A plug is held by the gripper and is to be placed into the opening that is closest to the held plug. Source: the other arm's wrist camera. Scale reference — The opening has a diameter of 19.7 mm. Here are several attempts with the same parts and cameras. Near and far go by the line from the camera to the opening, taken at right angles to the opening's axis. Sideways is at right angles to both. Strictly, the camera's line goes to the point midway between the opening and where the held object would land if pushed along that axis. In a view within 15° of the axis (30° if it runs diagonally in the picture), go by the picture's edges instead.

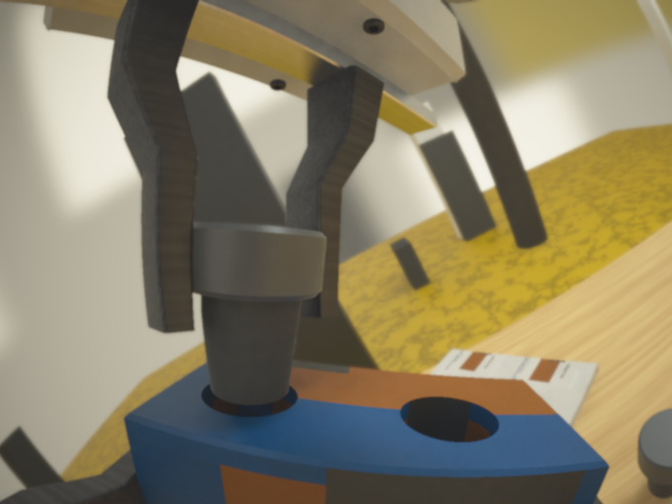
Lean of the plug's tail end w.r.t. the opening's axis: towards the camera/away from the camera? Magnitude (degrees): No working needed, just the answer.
0°
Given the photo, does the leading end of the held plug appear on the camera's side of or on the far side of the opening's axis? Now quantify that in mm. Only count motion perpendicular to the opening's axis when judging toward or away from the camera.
0.3 mm to the far side
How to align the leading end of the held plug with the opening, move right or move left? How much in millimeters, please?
0.1 mm left
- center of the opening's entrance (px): [249, 393]
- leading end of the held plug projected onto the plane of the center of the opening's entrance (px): [250, 393]

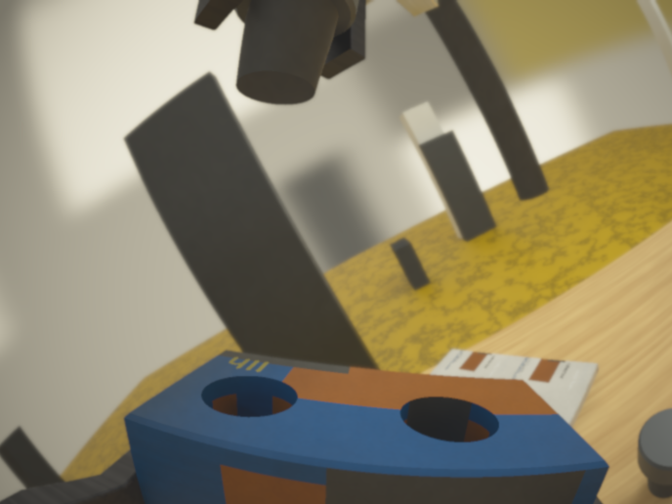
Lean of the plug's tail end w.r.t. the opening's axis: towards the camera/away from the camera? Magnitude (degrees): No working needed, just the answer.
0°
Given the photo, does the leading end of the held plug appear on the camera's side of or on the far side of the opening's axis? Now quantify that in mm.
0.0 mm
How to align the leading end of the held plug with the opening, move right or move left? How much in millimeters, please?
0.0 mm
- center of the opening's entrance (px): [249, 393]
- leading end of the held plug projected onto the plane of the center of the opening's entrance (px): [249, 393]

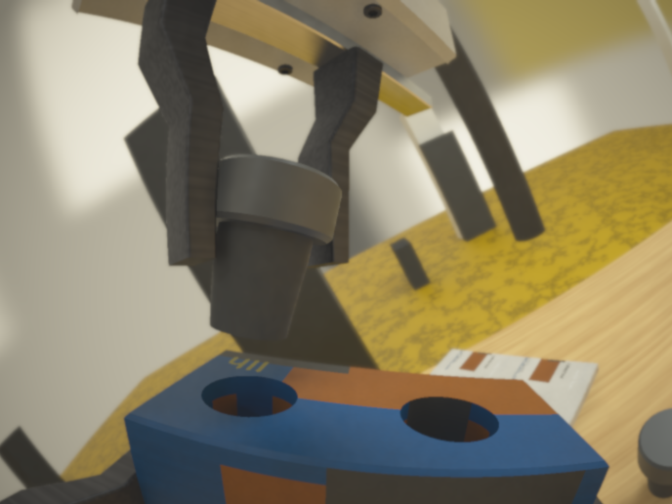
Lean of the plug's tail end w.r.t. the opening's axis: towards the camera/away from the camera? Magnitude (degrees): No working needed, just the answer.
4° away
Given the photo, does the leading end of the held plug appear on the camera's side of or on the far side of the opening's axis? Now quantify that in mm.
3.0 mm to the far side
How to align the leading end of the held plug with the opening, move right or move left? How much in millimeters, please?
0.2 mm right
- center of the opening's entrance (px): [249, 393]
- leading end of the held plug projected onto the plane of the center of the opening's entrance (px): [248, 387]

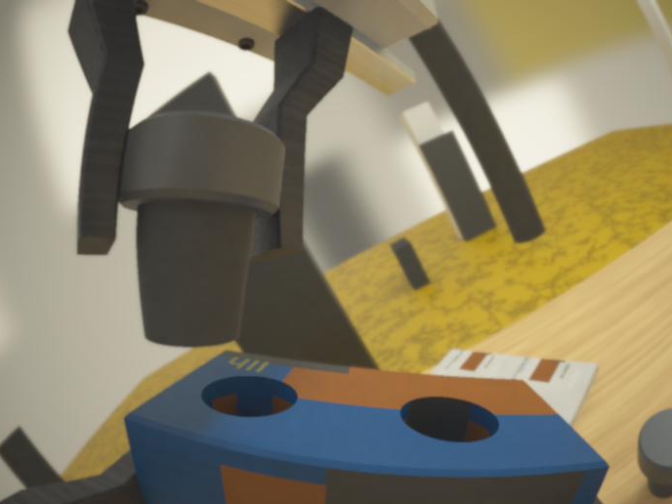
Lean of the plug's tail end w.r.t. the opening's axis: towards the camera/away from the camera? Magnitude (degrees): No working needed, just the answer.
2° away
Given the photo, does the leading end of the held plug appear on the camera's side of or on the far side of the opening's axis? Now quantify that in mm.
9.0 mm to the camera's side
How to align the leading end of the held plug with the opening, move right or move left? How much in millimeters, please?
10.3 mm right
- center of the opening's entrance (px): [249, 393]
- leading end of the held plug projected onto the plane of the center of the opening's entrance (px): [196, 416]
